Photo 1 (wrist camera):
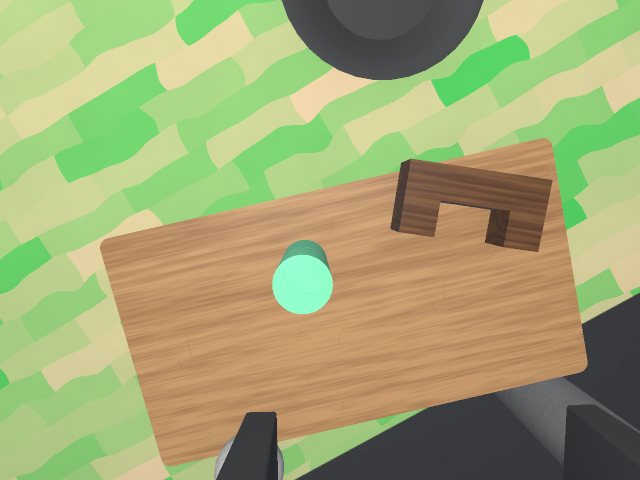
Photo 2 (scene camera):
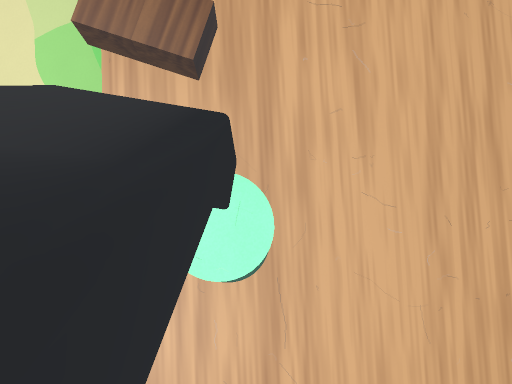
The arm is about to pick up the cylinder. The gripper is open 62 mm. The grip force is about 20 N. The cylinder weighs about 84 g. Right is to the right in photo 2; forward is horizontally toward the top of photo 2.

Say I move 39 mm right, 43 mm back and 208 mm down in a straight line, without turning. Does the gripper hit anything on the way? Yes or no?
No
